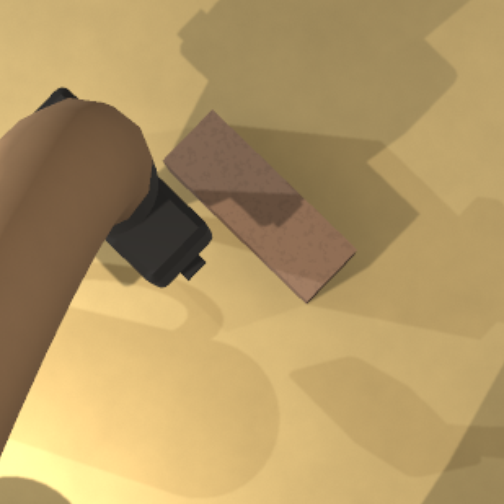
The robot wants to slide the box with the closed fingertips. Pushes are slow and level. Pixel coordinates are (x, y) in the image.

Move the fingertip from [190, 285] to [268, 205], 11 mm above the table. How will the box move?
It slides along with almost no turn.
